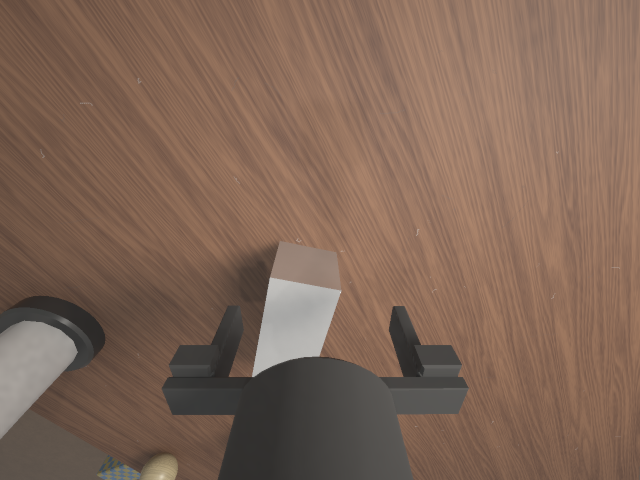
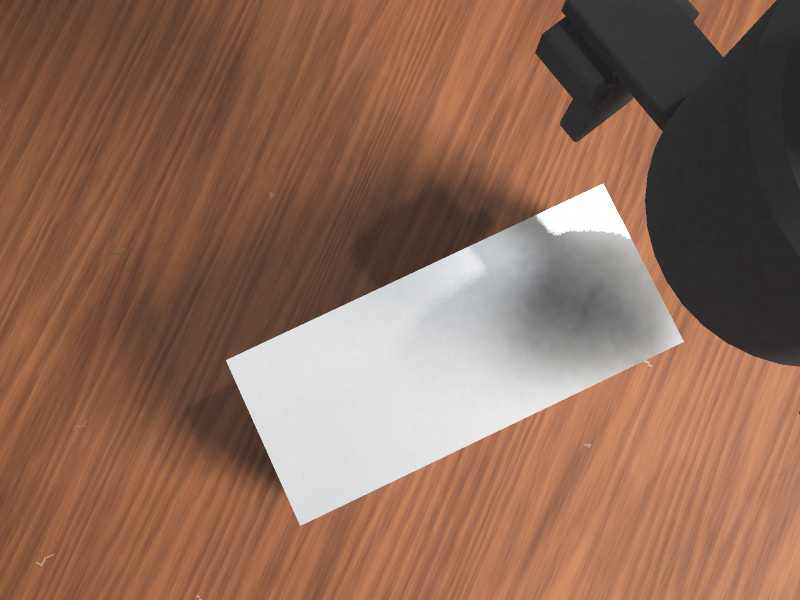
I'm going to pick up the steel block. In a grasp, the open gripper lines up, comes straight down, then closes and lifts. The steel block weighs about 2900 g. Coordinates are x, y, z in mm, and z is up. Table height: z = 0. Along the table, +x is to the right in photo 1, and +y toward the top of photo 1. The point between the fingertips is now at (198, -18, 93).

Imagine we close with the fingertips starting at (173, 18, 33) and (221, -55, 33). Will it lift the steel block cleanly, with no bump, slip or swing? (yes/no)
no
